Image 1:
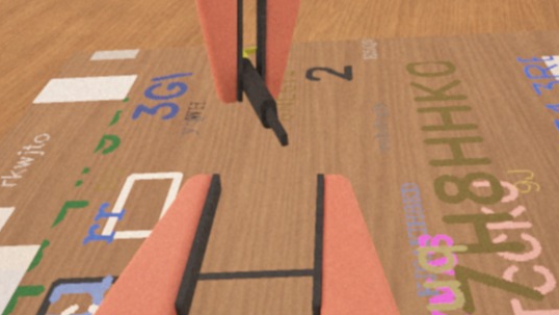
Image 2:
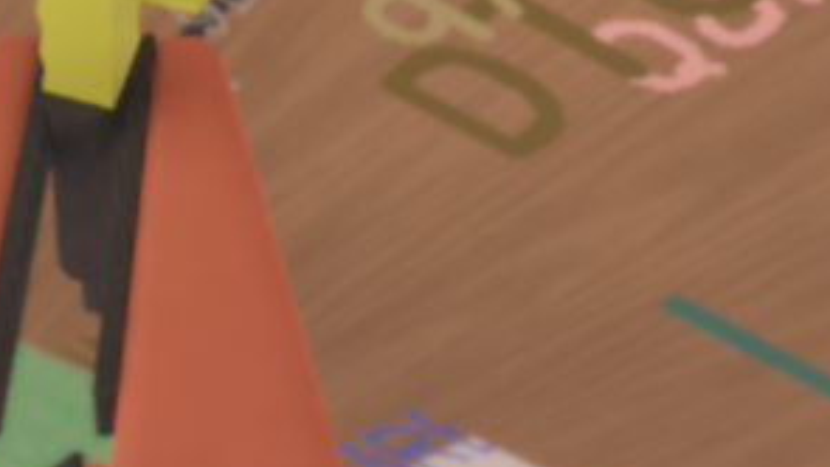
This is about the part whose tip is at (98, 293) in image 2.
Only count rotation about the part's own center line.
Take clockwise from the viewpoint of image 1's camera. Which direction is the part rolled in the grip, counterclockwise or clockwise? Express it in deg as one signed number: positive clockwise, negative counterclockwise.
-14.1
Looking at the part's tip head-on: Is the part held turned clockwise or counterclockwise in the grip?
counterclockwise
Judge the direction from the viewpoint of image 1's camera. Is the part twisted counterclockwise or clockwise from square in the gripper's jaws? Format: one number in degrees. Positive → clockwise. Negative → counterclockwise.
-14.1
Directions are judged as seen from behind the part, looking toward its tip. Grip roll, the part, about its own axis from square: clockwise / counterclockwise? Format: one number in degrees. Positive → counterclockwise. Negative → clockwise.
-14.1
